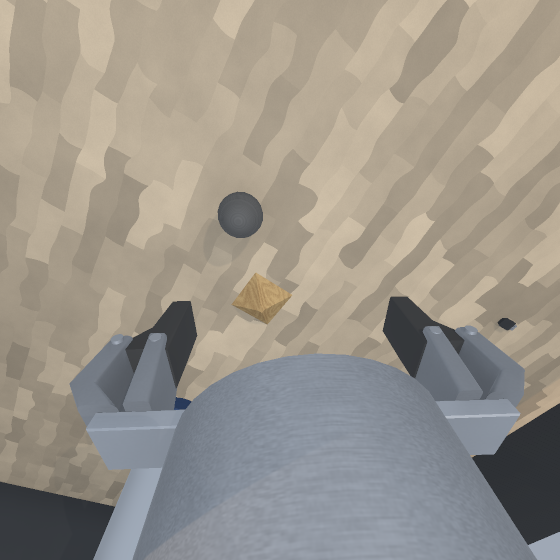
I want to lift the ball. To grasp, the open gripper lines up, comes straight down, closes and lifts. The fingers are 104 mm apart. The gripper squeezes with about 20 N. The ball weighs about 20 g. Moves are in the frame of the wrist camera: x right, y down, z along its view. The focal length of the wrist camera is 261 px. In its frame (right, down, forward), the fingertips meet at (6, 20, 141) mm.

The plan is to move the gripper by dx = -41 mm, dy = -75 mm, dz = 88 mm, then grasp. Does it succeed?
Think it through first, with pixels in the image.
Open fingertips: (180, 217) and (299, 216)
Their height above the table: 24 mm
Way in: clear.
The fingers overlap it by 16 mm from their tips.
Width at the pads: 38 mm
Once gripped, the pads press on it about 10° from head-on.
Weight: about 20 g
Center of mass: (240, 215), 0 mm horizontally from the middle of where it's gripped
The pads can hold that.
Answer: Yes

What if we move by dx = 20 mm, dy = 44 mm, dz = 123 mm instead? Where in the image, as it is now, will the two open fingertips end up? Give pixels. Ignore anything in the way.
(254, 344) and (356, 341)

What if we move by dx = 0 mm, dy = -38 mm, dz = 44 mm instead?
(214, 255) and (361, 253)
